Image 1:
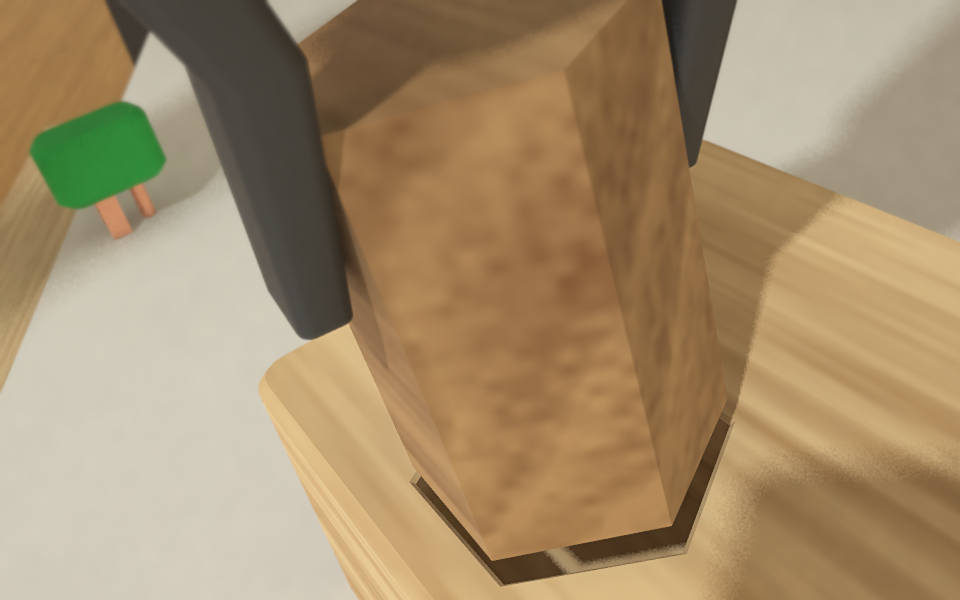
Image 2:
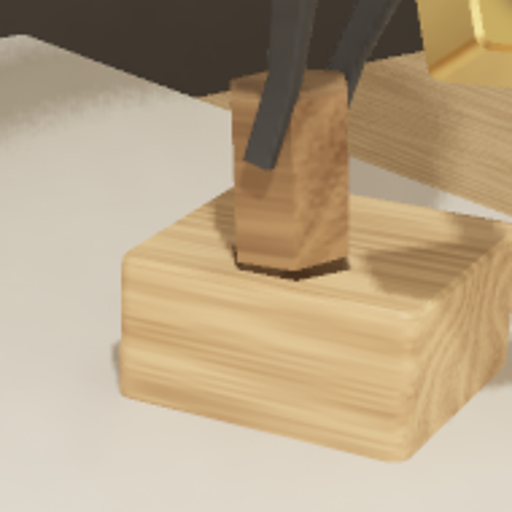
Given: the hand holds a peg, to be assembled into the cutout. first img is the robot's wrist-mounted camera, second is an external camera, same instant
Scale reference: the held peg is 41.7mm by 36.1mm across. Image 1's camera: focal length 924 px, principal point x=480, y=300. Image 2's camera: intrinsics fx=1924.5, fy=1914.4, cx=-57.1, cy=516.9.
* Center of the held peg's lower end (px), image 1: x=566, y=433
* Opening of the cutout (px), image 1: x=570, y=451
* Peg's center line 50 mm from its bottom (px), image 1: x=456, y=77
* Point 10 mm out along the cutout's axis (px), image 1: x=558, y=397
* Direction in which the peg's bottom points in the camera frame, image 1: [0.27, 0.79, 0.56]
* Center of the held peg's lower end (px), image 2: x=291, y=247
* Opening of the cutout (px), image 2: x=291, y=257
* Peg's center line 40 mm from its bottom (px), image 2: x=288, y=131
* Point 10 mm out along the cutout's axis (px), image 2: x=292, y=229
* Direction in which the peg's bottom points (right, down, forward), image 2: [0.11, 0.87, 0.47]
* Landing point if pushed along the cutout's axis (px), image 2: x=290, y=257
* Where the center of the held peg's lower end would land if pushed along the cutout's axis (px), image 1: x=569, y=451

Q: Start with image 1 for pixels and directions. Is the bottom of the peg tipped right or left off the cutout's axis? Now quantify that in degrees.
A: Right, 4.0 degrees

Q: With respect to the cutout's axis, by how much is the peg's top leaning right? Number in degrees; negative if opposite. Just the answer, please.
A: -4.0

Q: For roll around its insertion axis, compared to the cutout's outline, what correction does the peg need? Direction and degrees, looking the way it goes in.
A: Counterclockwise 2.2°

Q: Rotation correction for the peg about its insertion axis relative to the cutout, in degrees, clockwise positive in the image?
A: -2.2

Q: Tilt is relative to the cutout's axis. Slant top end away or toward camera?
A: toward

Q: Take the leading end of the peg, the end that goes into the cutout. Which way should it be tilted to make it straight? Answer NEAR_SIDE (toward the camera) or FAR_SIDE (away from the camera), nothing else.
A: FAR_SIDE

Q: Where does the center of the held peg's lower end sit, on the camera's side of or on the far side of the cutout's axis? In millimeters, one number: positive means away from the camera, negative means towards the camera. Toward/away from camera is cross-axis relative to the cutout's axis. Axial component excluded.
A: 0

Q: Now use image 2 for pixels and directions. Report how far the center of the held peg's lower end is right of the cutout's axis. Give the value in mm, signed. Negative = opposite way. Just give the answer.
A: 0

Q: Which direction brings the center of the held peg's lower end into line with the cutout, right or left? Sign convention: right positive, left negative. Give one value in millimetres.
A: 0
